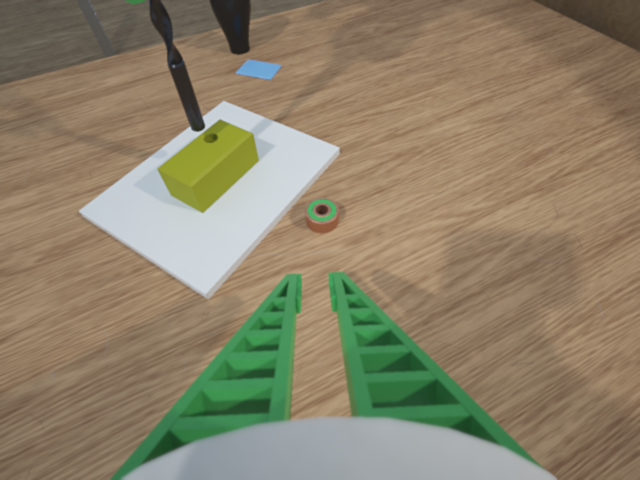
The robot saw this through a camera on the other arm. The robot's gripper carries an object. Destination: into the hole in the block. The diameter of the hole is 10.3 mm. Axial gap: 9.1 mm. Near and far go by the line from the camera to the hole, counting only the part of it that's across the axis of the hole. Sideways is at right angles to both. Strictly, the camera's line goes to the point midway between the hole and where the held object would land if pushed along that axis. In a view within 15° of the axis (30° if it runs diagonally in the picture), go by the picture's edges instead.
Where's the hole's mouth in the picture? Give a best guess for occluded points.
(210, 138)

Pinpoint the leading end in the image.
(198, 128)

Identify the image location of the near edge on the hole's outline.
(212, 142)

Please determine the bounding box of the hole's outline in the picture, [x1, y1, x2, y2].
[203, 133, 218, 143]

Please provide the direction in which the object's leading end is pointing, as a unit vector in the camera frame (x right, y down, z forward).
[0.03, 0.59, 0.81]

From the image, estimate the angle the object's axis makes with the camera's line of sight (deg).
55°

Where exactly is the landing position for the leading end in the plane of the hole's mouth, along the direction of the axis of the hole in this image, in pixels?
(202, 139)
